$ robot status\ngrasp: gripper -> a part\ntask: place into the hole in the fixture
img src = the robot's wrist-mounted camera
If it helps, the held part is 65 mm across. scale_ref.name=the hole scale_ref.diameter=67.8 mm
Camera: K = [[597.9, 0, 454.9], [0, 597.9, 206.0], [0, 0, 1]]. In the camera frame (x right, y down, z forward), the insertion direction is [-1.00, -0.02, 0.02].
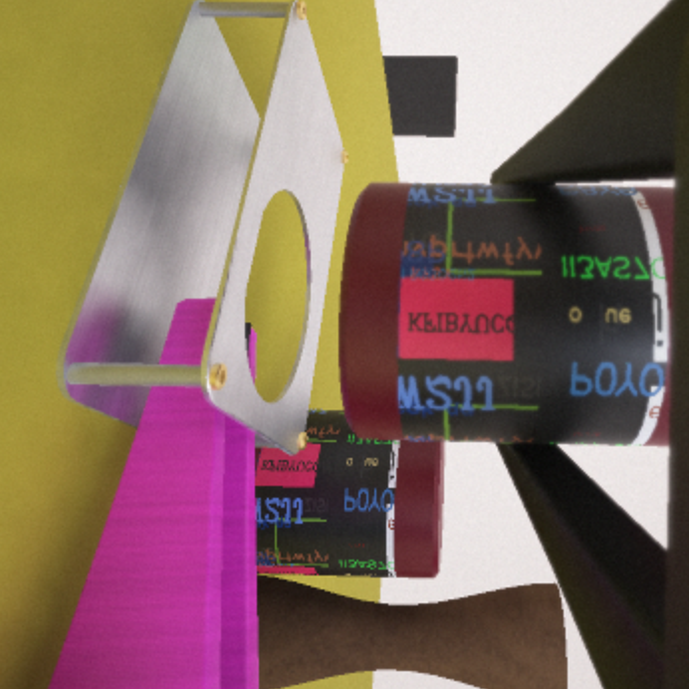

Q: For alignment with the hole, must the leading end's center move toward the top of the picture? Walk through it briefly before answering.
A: Leading end at (363, 305), hole at (283, 293)
Gap along the axis ≈ 32.3 mm
Pushed straight in, it lands at (241, 303)
Its miss has a component of 10.5 px toward the bottom of the picture
Scale that way ≈ 3.45 px/mm
Offset = 10.5 / 3.45 = 3.0 mm
=> yes
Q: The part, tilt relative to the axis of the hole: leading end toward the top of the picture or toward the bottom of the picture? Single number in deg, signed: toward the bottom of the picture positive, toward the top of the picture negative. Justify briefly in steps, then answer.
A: Leading end at (363, 305)
50 mm back along its center line: (554, 309)
If it were straight, that would be at (554, 309)
The difference has a component of 0.0 px toward the bottom of the picture
At about 3.9 px/mm, that's 0.0 / 3.9 = 0.0 mm
Its back end leans asin(0.0 / 50) = 0° that way
=> 0
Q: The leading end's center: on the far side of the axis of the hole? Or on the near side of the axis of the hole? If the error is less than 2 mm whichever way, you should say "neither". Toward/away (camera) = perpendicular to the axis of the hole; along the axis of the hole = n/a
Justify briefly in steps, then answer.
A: Leading end at (363, 305), hole at (283, 293)
Gap along the axis ≈ 32.3 mm
Pushed straight in, it lands at (241, 303)
Its miss has a component of 41.2 px to the near side
Scale that way ≈ 1.14 px/mm
Offset = 41.2 / 1.14 = 36.1 mm
=> near side
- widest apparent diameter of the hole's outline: 214 px
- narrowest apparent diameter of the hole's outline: 65 px
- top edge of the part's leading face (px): (368, 191)
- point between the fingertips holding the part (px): (505, 298)
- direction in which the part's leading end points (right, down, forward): [-1.00, -0.02, 0.02]
